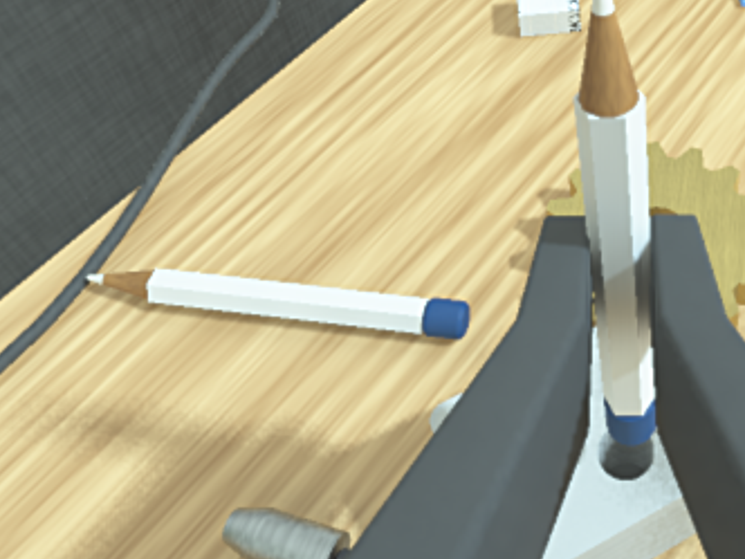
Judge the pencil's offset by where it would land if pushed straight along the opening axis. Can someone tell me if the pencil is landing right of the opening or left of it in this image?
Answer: It's landing right of it.
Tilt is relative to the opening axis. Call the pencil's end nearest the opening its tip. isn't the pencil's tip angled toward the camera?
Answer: yes
